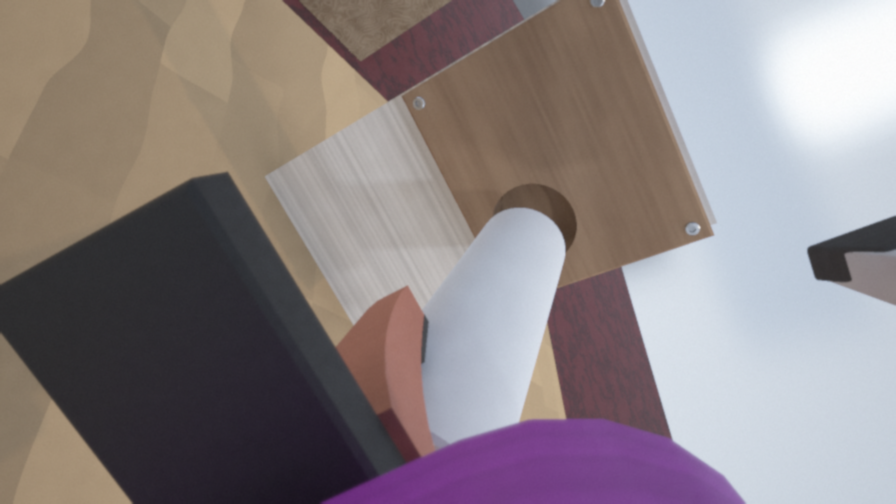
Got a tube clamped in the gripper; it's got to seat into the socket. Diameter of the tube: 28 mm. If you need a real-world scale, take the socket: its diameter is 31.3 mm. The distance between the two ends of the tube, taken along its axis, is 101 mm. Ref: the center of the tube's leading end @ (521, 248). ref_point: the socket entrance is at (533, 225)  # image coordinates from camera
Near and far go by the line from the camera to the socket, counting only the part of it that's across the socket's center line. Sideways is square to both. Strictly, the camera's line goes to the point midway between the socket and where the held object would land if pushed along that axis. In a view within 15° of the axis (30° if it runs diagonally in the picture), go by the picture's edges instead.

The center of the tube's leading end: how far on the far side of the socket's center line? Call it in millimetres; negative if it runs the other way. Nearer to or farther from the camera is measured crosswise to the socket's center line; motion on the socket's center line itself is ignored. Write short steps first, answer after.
Tip at (521, 248), socket at (533, 225)
Gap along the axis ≈ 23.8 mm
Pushed straight in, it lands at (533, 225)
Its miss has a component of 0.0 px to the far side
Scale that way ≈ 2.56 px/mm
Offset = 0.0 / 2.56 = 0.0 mm
=> 0.0

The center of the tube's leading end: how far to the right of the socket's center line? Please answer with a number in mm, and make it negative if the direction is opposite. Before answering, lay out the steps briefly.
Tip at (521, 248), socket at (533, 225)
Gap along the axis ≈ 23.8 mm
Pushed straight in, it lands at (533, 225)
Its miss has a component of 0.0 px right
Scale that way ≈ 2.75 px/mm
Offset = 0.0 / 2.75 = 0.0 mm
=> 0.0
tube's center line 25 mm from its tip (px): (505, 281)
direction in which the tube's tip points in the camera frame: [0.31, -0.37, 0.88]
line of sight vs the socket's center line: 21°
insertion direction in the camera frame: [0.31, -0.37, 0.88]
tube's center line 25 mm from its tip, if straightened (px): (505, 281)
